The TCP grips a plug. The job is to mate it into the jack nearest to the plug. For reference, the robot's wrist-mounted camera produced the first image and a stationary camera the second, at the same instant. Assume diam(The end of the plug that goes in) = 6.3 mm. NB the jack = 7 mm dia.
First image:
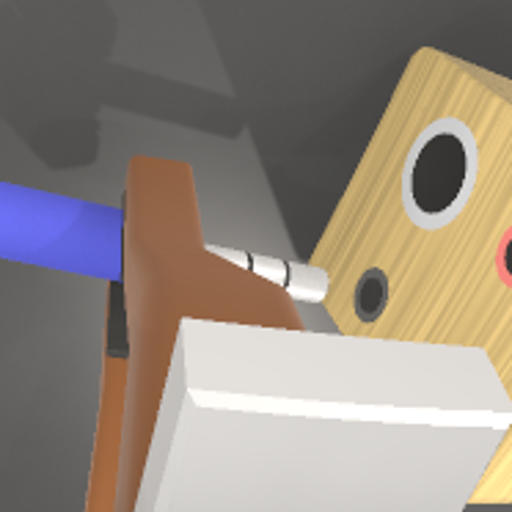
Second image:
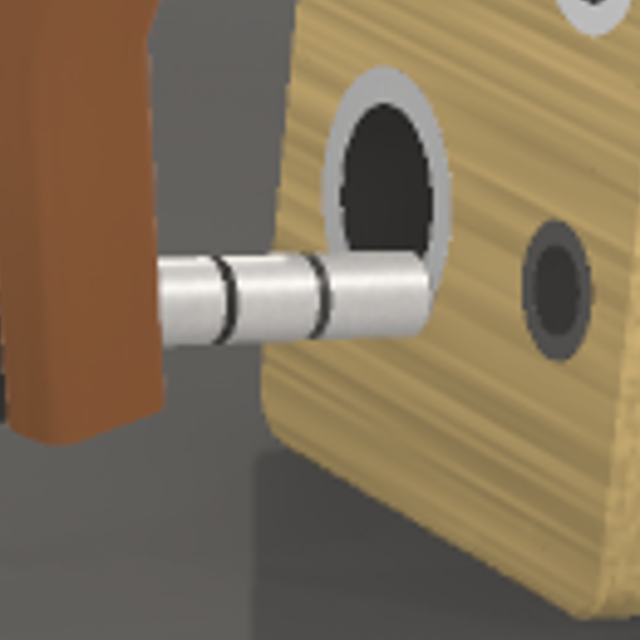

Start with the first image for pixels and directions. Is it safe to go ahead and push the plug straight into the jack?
Yes. It's lined up and straight, so push it straight in.
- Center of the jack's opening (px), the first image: x=370, y=295
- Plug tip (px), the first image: x=322, y=286
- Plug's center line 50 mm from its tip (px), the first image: x=59, y=232
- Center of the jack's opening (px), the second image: x=556, y=290
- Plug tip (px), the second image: x=420, y=292
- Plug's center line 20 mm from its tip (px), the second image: x=174, y=301
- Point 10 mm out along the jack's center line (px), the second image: x=437, y=294
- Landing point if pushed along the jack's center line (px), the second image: x=556, y=288
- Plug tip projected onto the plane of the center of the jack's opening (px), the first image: x=371, y=295
